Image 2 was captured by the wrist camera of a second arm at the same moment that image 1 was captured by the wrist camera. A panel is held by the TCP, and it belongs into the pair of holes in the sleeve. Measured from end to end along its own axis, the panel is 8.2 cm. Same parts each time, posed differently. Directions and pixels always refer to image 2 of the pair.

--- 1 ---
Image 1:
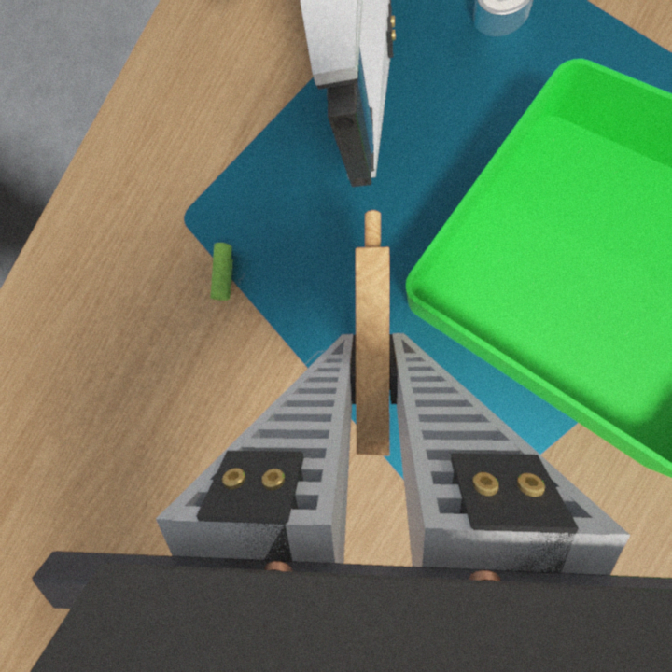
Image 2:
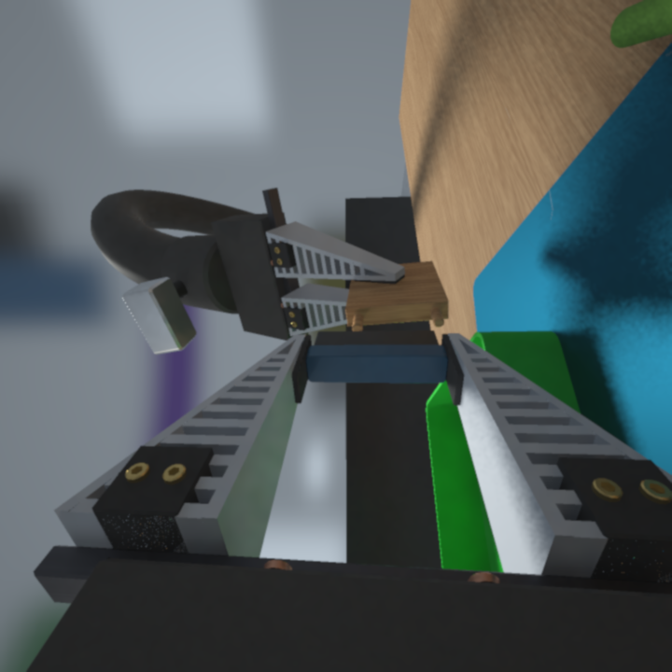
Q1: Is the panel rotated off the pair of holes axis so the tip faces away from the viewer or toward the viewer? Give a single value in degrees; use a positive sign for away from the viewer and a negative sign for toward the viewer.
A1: 1
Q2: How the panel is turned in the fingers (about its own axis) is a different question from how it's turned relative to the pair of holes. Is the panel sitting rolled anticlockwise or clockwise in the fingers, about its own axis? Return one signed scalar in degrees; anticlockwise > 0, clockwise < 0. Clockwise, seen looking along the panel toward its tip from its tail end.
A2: 1
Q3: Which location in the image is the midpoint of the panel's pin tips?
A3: x=397, y=326

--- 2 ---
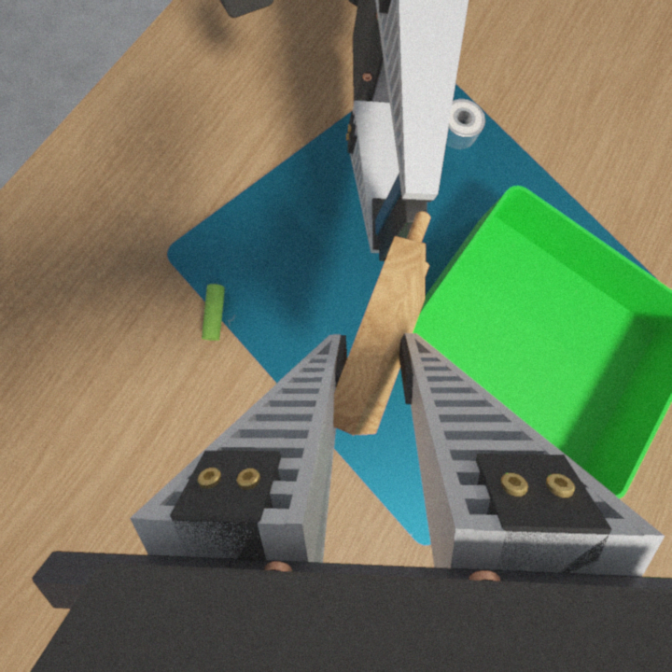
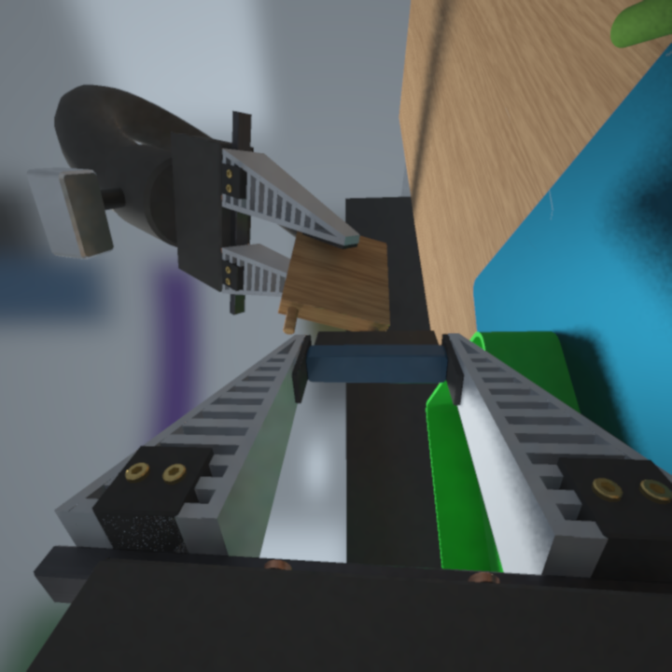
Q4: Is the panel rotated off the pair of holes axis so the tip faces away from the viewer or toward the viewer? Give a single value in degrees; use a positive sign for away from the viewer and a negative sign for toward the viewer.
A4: 22
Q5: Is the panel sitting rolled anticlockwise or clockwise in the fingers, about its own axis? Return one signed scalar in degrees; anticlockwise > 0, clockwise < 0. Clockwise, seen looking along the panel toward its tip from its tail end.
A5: 8
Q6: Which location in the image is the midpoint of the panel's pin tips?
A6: x=331, y=341

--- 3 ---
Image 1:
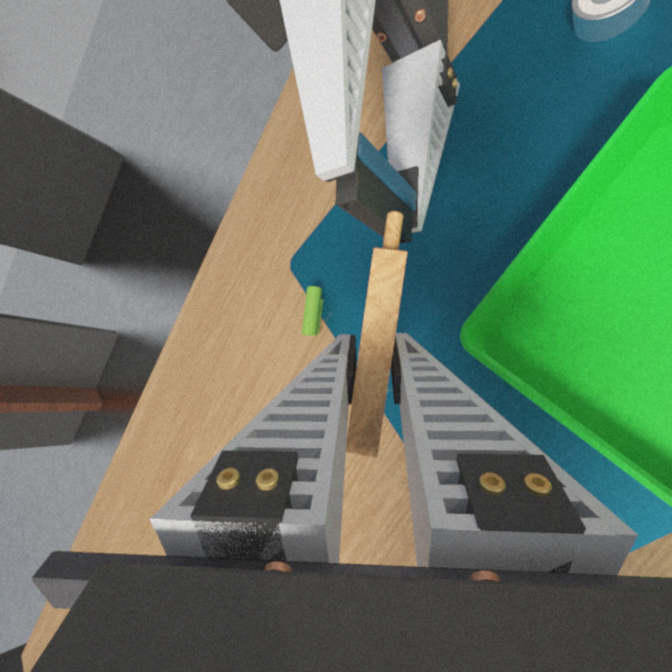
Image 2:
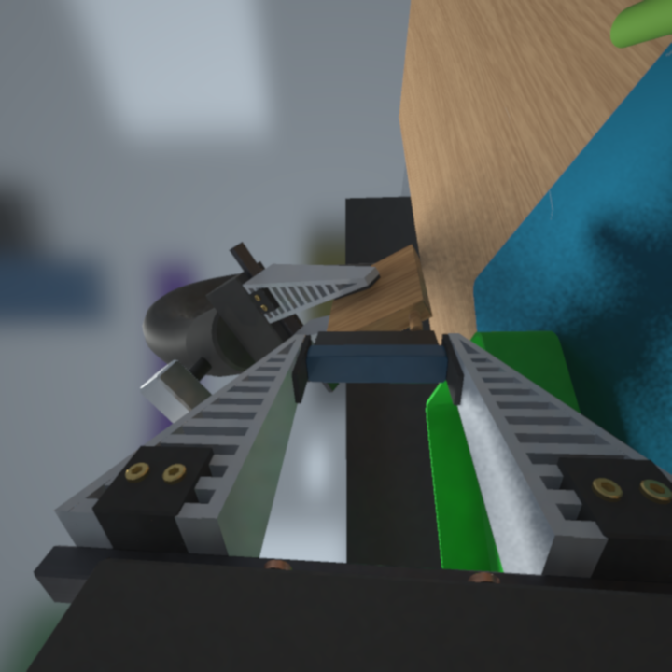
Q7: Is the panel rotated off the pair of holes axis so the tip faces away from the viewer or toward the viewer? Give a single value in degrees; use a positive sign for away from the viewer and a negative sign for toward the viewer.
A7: 8
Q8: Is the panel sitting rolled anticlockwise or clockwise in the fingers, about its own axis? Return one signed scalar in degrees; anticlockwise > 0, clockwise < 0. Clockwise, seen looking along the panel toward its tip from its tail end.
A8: 1
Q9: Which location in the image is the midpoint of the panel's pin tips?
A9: x=375, y=349
